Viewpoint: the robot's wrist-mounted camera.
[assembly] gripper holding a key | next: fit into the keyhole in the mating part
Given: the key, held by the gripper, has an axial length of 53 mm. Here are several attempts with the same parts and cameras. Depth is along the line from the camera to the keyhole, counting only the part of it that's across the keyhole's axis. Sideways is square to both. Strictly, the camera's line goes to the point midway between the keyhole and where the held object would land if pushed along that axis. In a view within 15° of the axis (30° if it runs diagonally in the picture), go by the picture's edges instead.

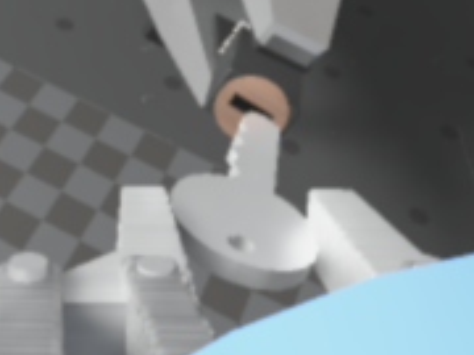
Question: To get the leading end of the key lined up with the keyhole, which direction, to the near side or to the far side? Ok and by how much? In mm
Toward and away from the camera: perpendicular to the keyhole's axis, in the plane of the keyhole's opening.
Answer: far side, 1 mm
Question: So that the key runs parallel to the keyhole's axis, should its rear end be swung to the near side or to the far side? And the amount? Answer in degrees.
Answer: 0°
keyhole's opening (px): (251, 109)
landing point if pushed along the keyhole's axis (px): (258, 105)
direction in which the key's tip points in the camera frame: [0.27, -0.35, 0.90]

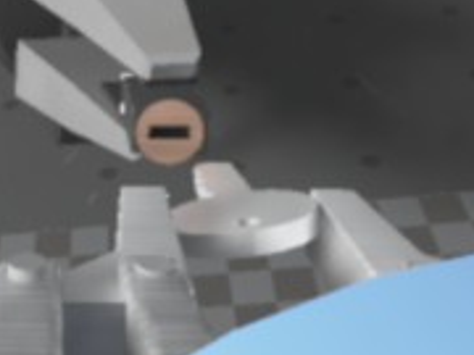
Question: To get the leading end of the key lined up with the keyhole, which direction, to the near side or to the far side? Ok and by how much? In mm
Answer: near side, 4 mm
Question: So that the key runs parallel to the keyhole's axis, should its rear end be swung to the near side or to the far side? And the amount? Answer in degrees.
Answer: far side, 9°
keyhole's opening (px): (169, 132)
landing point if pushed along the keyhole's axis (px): (193, 142)
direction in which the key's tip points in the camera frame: [0.05, -0.08, 1.00]

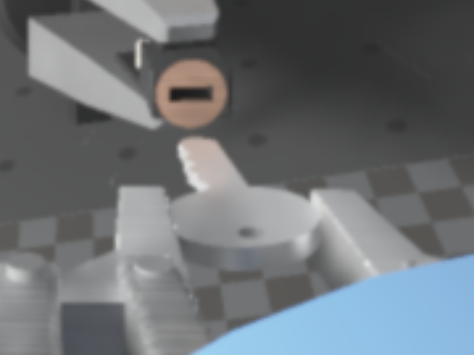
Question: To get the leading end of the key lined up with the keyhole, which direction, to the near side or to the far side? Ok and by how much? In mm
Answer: near side, 6 mm
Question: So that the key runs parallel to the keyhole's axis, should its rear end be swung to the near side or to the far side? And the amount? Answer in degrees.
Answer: 0°
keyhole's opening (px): (191, 94)
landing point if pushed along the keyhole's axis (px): (182, 127)
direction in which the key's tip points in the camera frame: [-0.04, -0.21, 0.98]

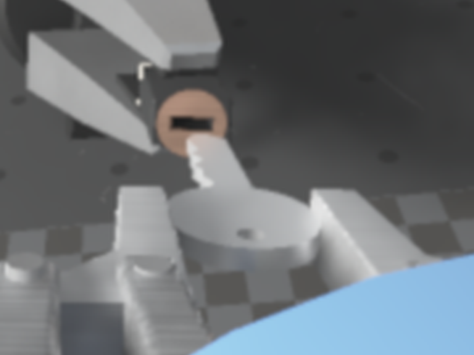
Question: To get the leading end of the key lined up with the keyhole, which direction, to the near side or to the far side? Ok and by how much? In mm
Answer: 0 mm
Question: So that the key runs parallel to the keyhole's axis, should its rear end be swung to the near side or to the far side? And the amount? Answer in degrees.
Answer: 0°
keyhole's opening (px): (191, 123)
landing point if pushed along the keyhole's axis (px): (191, 123)
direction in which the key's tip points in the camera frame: [0.01, -0.24, 0.97]

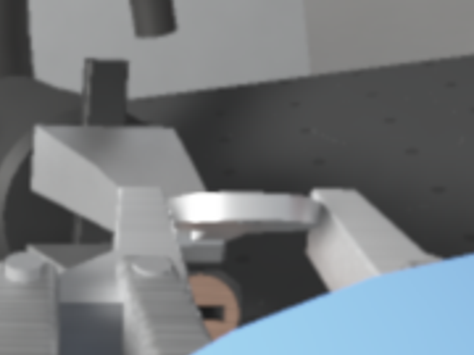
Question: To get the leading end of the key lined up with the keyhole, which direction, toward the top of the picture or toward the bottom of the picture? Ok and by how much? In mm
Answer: down, 16 mm
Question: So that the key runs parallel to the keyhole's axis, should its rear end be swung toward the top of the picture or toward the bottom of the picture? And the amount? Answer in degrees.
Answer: down, 10°
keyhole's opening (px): (201, 312)
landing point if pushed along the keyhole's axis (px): (202, 233)
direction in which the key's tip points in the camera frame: [0.03, 0.26, 0.96]

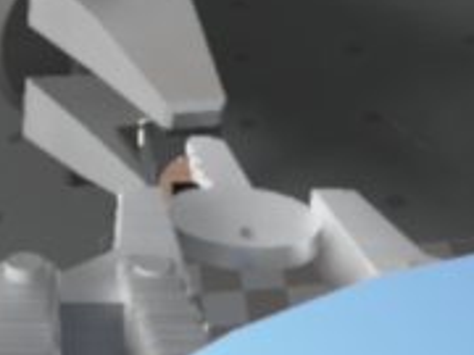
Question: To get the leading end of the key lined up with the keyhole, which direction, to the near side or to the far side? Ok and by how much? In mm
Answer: far side, 9 mm
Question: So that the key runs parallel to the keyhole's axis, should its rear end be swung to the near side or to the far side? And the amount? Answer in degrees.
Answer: 0°
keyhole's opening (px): (194, 189)
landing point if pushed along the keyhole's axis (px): (198, 142)
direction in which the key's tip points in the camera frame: [0.01, -0.22, 0.97]

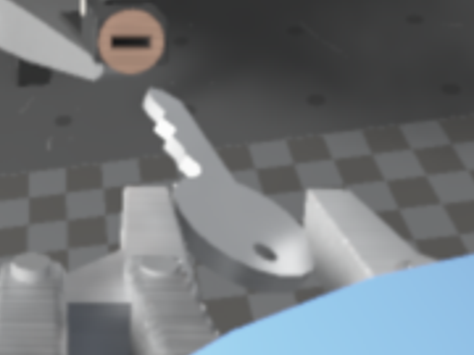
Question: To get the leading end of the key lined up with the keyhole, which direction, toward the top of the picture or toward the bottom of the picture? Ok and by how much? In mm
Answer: up, 4 mm
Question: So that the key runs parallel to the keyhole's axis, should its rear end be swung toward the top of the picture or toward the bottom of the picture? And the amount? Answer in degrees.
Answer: up, 16°
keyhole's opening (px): (131, 41)
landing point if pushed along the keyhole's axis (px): (131, 60)
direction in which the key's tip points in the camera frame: [-0.23, -0.48, 0.84]

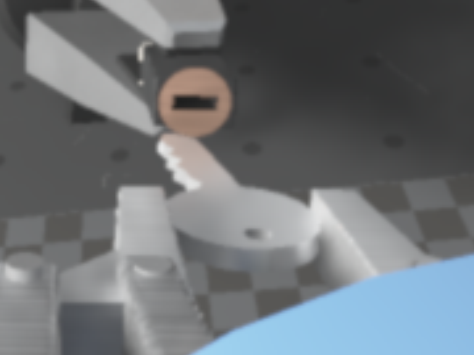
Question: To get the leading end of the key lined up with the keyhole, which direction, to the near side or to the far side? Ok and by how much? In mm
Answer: near side, 3 mm
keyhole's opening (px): (194, 102)
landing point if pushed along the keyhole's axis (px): (165, 129)
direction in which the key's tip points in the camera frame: [-0.14, -0.24, 0.96]
